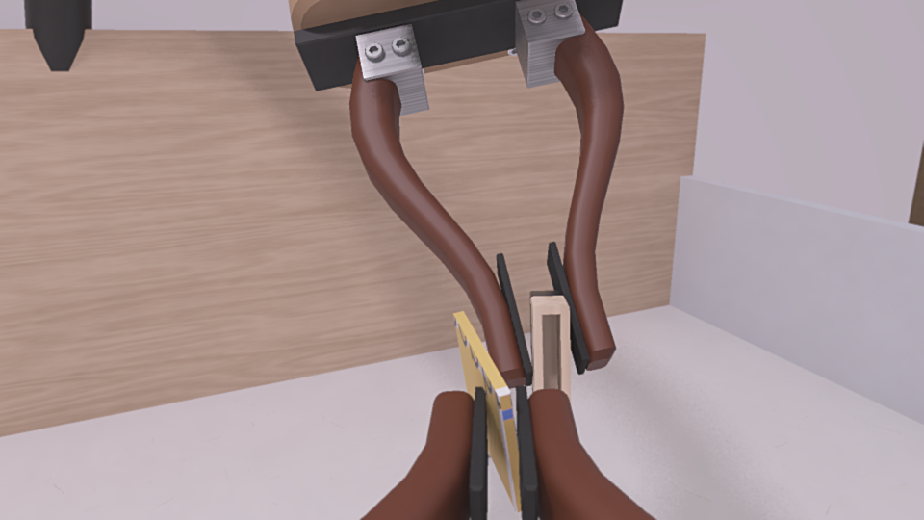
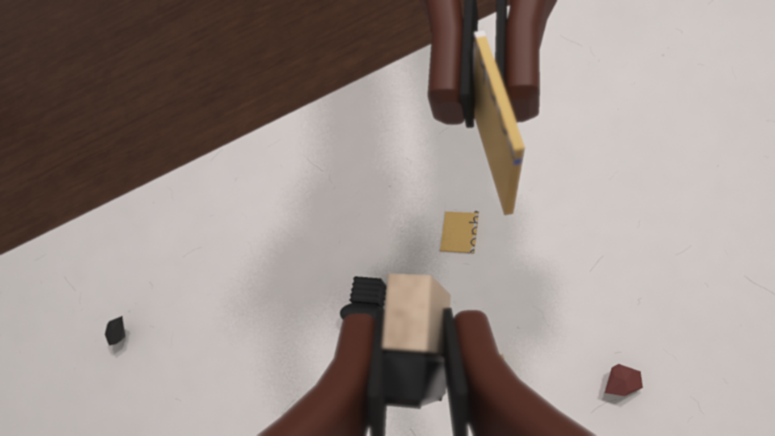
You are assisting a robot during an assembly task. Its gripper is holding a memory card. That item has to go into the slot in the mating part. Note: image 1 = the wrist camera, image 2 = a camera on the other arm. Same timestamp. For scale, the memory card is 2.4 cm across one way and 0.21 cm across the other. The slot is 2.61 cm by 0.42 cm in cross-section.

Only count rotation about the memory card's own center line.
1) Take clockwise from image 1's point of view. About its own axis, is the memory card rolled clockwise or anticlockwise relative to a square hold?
anticlockwise

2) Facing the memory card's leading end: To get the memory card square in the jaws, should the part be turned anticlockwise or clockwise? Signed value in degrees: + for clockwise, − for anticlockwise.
-6

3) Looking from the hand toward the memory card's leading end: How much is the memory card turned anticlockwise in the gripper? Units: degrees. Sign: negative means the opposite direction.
6

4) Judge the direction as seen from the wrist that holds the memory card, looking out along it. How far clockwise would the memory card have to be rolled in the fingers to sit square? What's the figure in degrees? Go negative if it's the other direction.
6
